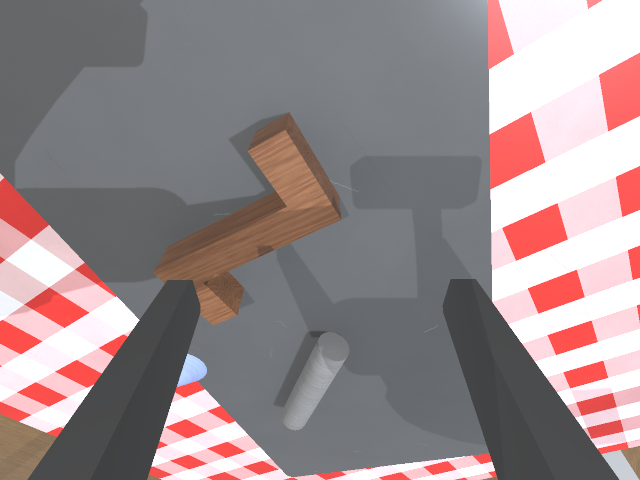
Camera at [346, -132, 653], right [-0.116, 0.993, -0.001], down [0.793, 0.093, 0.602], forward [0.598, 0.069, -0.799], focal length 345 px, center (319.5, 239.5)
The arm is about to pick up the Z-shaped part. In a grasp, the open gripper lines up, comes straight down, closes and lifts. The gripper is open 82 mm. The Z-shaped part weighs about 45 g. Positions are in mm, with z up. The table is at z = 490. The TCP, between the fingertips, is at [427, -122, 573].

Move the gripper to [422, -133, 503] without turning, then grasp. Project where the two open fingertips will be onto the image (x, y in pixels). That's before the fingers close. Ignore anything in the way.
[216, 178] and [386, 177]

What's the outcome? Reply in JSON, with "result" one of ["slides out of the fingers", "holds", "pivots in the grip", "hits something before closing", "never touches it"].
{"result": "holds"}
